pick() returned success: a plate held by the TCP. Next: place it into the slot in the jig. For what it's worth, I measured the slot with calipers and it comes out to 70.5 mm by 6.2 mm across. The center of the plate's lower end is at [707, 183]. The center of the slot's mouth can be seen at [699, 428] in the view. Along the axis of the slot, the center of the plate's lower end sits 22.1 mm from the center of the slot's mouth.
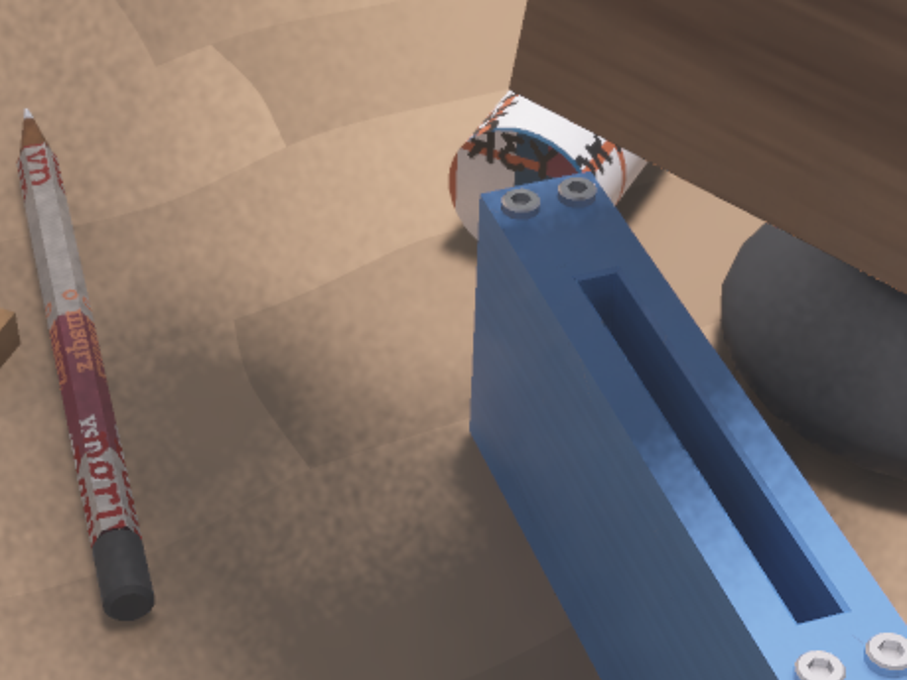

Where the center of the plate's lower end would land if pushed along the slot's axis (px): [688, 308]
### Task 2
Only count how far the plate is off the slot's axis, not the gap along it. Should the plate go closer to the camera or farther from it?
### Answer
Closer
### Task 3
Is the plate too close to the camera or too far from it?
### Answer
Too far
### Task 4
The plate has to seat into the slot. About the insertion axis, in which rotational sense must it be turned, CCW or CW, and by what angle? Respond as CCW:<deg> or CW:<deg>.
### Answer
CW:26.7
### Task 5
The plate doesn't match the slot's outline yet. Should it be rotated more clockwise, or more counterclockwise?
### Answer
It should be rotated more clockwise.
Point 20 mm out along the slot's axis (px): [717, 314]
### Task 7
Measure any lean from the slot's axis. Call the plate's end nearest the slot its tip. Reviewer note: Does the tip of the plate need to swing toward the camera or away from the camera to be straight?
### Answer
The tip needs to swing 11.2° away from the camera.
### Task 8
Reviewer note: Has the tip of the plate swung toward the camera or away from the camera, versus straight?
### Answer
The tip has swung 11.2° toward the camera.
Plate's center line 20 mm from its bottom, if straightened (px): [725, 56]
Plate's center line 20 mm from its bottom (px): [746, 46]
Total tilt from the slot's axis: 13.0 degrees
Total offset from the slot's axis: 25 mm
